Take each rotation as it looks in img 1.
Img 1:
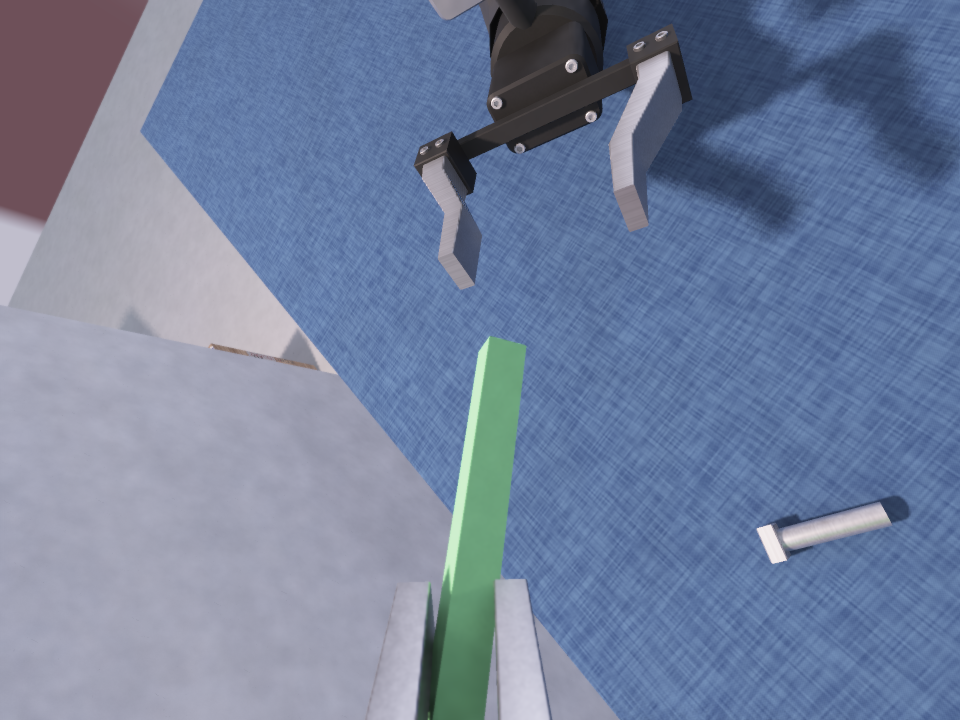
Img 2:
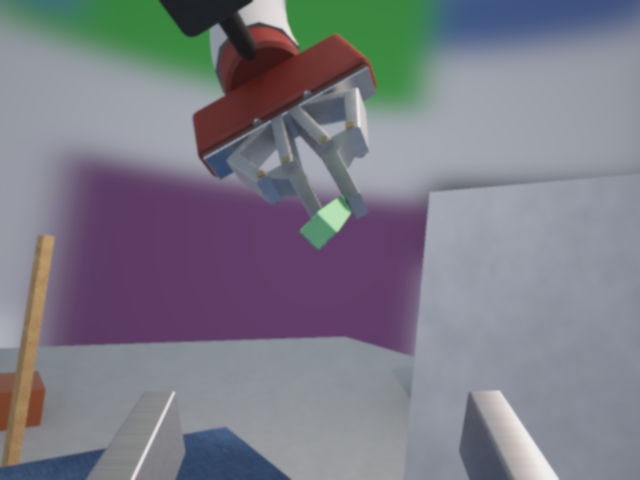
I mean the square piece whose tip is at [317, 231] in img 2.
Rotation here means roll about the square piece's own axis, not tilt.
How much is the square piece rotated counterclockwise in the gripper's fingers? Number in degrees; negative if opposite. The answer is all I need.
-17
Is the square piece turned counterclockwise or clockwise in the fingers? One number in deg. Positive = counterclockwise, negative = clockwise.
-17
